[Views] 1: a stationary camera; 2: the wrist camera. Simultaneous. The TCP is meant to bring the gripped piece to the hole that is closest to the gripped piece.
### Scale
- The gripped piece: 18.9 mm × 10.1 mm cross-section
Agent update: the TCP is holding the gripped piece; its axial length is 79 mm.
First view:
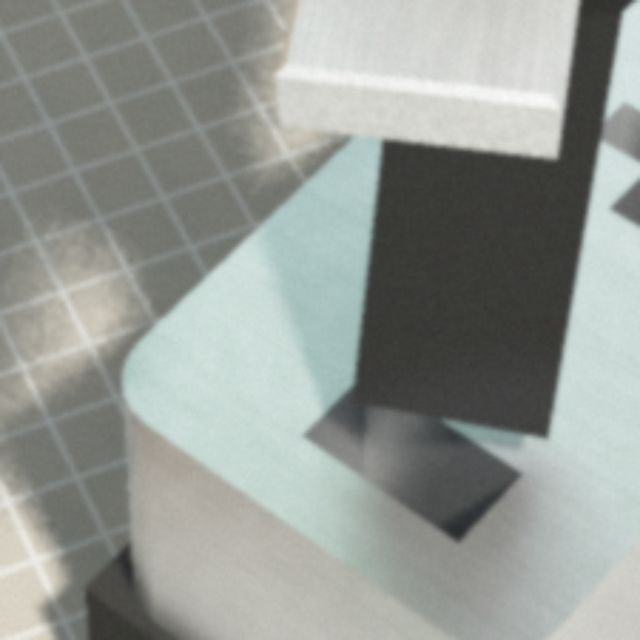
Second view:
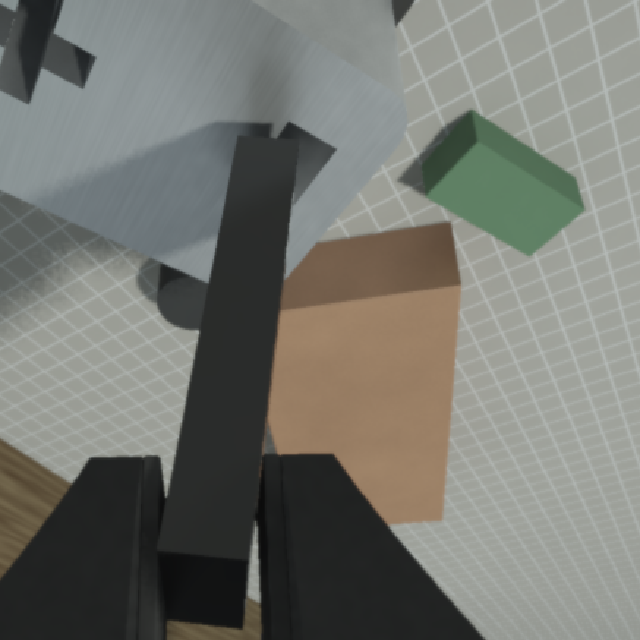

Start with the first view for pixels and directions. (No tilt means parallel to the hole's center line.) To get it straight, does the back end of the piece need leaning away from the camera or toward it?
Toward the camera

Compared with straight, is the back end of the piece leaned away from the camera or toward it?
Away from the camera

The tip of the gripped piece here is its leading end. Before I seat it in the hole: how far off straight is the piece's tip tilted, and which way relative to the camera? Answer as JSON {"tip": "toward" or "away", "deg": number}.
{"tip": "toward", "deg": 5}

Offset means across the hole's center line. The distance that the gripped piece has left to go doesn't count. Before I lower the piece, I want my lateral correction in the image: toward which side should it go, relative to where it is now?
The left.

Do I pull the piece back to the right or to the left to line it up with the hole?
left

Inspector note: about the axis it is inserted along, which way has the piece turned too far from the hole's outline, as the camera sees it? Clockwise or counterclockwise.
counterclockwise

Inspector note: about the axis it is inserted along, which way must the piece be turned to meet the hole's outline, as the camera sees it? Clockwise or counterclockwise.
clockwise

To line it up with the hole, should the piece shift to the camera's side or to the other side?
the camera's side

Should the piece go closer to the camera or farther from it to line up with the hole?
Closer

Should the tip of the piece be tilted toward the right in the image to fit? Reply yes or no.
yes

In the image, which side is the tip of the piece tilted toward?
Left
